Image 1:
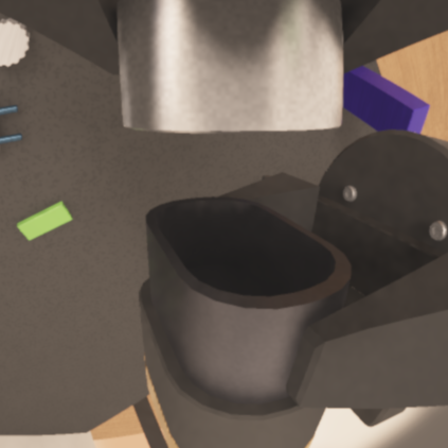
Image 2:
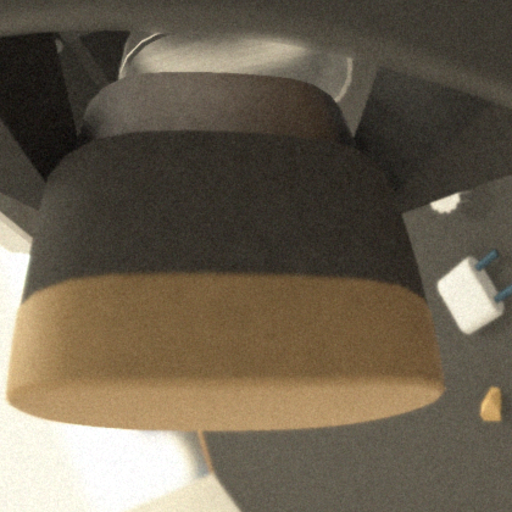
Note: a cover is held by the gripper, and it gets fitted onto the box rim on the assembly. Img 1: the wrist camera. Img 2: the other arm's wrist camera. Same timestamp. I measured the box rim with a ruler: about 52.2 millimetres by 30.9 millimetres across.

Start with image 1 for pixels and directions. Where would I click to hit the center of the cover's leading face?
(226, 113)
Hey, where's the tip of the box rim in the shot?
(234, 233)
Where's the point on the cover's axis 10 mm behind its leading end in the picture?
(224, 63)
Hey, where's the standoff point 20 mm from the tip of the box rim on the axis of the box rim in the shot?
(237, 132)
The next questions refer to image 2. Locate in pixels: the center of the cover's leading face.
(237, 78)
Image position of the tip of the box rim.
(215, 137)
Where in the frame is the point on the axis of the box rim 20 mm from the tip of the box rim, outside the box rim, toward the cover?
(211, 85)
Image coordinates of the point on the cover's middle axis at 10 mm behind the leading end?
(232, 60)
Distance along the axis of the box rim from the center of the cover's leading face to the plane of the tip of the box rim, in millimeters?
23.3 mm
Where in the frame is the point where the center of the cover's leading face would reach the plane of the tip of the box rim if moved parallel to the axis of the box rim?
(248, 136)
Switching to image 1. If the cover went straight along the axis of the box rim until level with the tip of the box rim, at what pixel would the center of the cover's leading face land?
(224, 222)
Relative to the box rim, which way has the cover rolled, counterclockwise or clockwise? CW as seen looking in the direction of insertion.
Clockwise
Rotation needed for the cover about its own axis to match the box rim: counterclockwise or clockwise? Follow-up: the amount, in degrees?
20° counterclockwise
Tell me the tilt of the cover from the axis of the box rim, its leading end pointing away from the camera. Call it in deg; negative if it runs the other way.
3
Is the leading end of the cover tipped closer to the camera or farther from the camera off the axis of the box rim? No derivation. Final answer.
Farther
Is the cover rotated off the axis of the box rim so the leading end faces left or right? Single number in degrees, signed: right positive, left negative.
1
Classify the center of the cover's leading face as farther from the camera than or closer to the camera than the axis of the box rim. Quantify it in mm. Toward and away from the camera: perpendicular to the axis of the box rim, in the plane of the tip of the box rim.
6.0 mm farther
